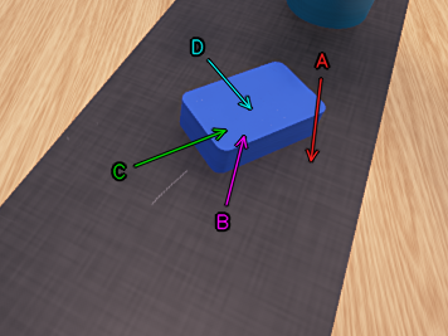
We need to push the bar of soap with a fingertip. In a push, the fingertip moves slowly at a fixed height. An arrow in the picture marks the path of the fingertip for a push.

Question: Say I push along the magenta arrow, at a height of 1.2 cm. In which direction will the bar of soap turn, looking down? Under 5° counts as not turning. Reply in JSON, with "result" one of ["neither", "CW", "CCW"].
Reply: {"result": "CW"}
